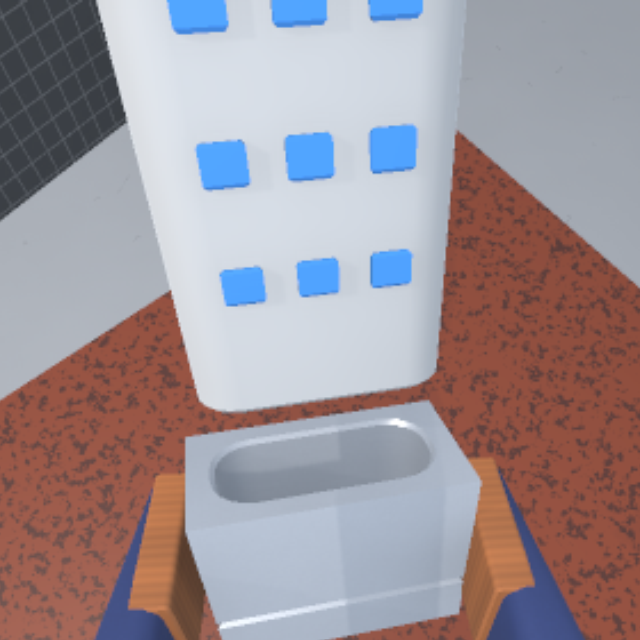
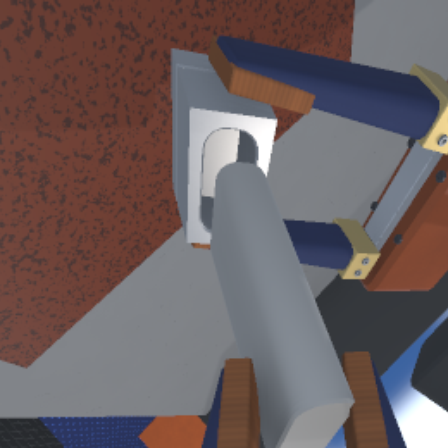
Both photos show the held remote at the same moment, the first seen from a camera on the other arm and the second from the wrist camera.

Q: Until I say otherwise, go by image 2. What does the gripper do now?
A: It's lined up and straight, so guide it straight in.
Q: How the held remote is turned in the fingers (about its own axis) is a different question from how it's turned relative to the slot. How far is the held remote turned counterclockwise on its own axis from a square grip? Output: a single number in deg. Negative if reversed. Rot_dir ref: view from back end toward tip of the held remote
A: -17
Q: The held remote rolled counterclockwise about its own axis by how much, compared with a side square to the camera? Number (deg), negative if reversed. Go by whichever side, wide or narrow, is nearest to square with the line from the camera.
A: -23
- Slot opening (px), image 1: (322, 457)
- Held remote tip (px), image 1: (317, 377)
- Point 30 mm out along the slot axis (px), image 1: (307, 272)
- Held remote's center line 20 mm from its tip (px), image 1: (305, 232)
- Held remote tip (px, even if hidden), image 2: (236, 215)
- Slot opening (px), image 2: (227, 187)
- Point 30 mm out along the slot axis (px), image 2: (247, 248)
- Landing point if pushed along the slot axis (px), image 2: (226, 187)
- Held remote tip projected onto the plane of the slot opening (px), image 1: (323, 456)
